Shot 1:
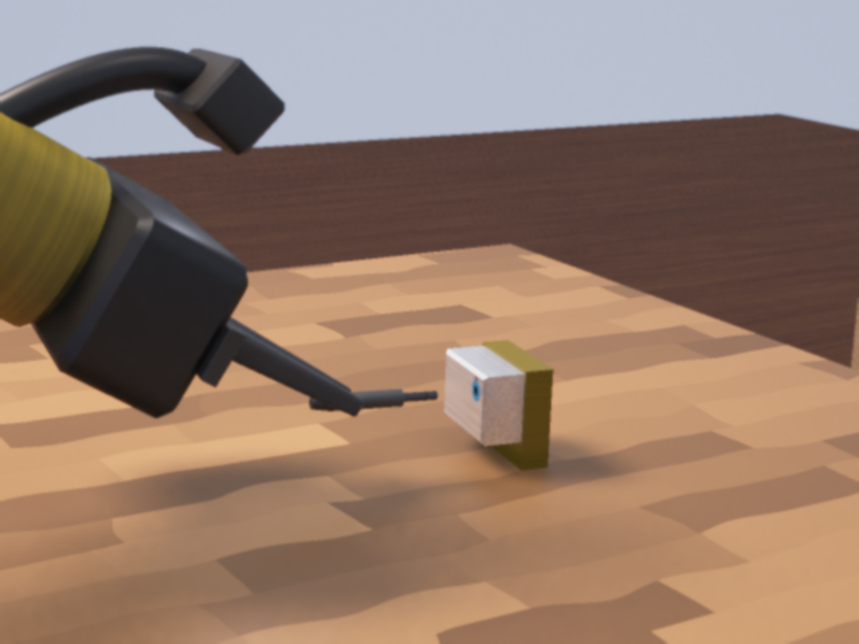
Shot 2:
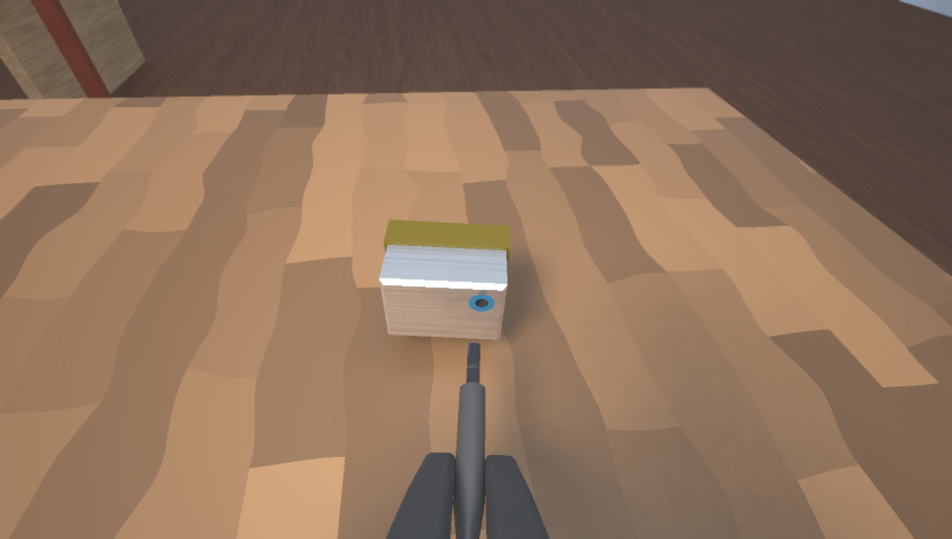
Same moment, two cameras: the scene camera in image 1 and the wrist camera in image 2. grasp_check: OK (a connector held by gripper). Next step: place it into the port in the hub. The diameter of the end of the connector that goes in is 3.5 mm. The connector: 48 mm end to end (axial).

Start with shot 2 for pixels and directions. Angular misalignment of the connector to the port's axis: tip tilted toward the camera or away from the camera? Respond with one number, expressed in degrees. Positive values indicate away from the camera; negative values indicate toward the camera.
1
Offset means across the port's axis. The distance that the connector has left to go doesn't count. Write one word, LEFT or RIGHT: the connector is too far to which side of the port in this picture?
LEFT
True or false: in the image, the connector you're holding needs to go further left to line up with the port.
False
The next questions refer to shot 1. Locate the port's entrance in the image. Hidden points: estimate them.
(476,390)
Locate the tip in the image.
(437,395)
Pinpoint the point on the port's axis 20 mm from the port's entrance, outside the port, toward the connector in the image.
(425,395)
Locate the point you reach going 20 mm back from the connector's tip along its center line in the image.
(385,398)
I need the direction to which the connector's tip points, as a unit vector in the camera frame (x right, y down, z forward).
[0.92, -0.04, 0.38]
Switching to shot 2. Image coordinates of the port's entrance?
(481,303)
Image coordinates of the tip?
(474,344)
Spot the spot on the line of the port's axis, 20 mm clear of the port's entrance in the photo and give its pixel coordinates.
(480,360)
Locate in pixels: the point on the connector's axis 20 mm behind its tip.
(471,411)
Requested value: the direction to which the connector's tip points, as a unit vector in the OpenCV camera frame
[0.02, -0.68, 0.73]
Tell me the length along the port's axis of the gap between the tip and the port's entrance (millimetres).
14
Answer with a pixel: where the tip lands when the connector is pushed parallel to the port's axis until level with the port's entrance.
(475,304)
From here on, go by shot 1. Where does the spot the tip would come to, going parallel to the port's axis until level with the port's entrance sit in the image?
(473,391)
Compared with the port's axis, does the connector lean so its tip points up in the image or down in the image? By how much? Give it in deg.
1° down
